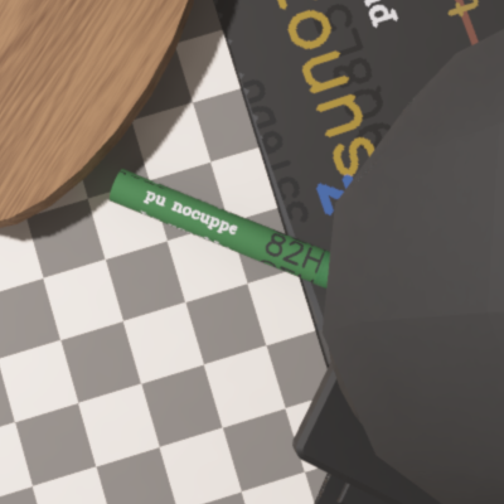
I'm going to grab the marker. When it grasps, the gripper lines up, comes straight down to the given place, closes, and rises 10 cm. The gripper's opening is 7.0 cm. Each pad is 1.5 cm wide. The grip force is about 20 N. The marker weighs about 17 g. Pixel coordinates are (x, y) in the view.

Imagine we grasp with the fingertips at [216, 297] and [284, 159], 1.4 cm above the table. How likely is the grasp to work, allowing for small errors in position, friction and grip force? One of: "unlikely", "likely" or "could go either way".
could go either way
